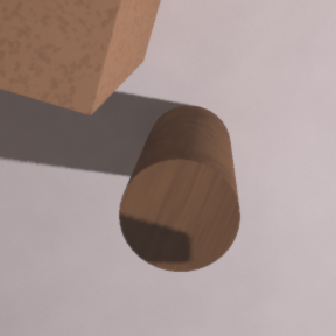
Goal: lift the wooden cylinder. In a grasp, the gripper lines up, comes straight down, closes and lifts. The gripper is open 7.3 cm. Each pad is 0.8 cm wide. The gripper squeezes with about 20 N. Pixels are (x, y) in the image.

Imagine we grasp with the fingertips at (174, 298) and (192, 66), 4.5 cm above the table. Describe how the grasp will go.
It's held firmly, and lifts cleanly.
